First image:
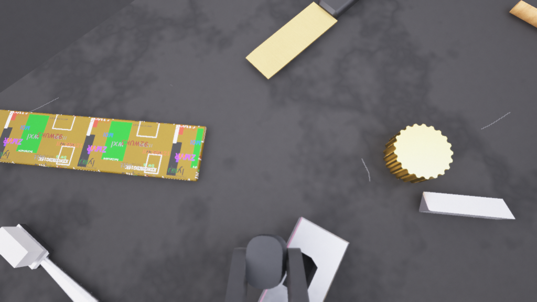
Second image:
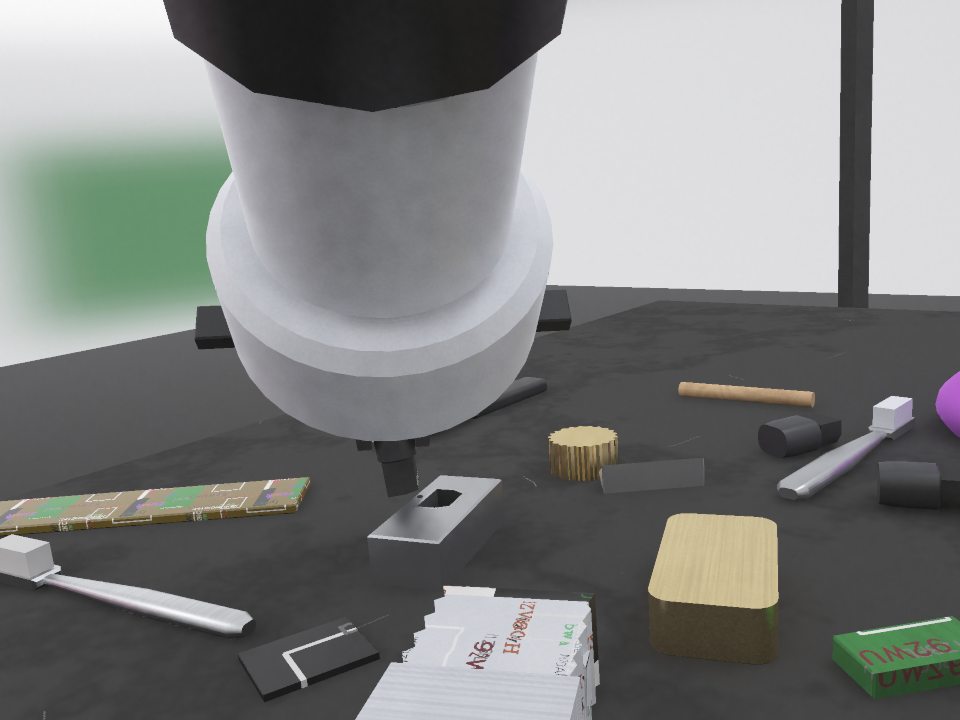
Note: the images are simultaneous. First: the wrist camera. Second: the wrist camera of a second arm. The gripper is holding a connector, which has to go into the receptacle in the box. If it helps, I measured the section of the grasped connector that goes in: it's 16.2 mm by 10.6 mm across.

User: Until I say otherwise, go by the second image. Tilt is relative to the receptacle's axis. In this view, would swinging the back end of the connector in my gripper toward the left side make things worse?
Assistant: Yes
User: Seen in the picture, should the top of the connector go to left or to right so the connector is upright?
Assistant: right
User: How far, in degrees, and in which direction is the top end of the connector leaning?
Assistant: 5° to the left
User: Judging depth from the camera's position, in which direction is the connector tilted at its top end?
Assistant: Away from the camera's position
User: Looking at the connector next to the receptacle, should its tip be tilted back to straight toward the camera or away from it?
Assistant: Its tip should be tilted back away from the camera.
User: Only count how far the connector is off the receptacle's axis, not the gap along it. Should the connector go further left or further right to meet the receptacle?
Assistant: right
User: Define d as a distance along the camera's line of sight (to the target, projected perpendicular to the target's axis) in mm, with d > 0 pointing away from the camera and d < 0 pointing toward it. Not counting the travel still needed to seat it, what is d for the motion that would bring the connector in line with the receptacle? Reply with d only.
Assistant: -7.5
